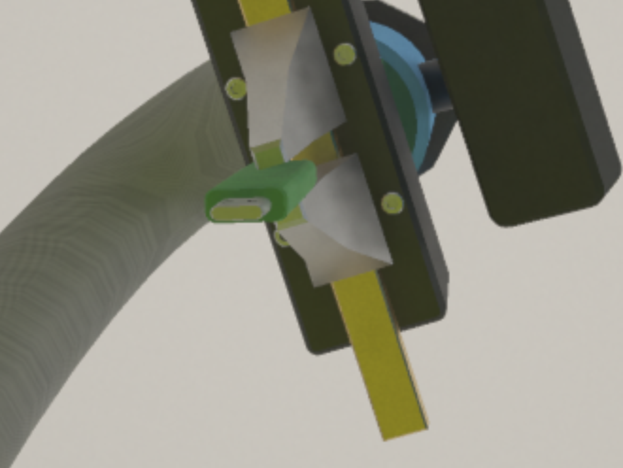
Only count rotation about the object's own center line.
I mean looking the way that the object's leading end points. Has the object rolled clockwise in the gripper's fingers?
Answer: no

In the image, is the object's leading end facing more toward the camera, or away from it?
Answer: toward
